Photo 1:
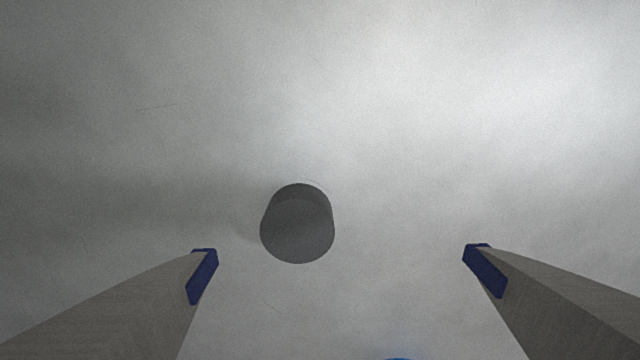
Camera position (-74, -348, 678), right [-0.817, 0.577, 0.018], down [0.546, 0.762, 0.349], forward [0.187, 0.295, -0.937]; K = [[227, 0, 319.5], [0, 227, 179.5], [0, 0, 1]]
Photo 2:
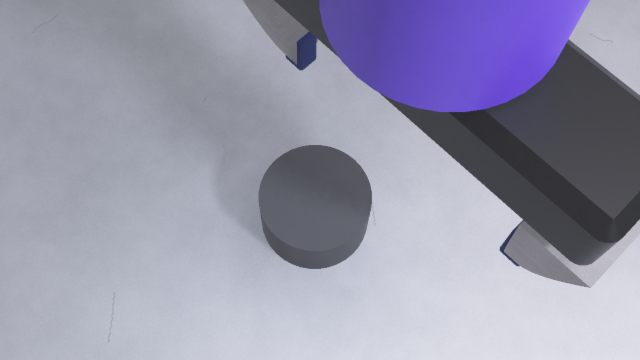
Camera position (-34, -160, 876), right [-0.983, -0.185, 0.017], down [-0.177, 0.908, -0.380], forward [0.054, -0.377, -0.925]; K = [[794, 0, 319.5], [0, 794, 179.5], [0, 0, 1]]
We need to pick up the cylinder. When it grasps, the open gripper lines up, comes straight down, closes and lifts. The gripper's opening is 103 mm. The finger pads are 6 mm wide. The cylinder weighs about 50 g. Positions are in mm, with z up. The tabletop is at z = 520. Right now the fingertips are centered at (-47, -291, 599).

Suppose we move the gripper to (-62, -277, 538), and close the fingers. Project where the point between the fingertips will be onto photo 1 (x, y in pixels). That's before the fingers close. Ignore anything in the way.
(361, 197)

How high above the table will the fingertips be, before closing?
18 mm

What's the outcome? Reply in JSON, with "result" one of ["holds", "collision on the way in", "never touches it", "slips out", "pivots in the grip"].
{"result": "collision on the way in"}

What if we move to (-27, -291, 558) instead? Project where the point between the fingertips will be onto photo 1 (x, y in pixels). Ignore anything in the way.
(306, 225)

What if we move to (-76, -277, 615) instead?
(438, 269)

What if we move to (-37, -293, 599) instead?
(319, 260)
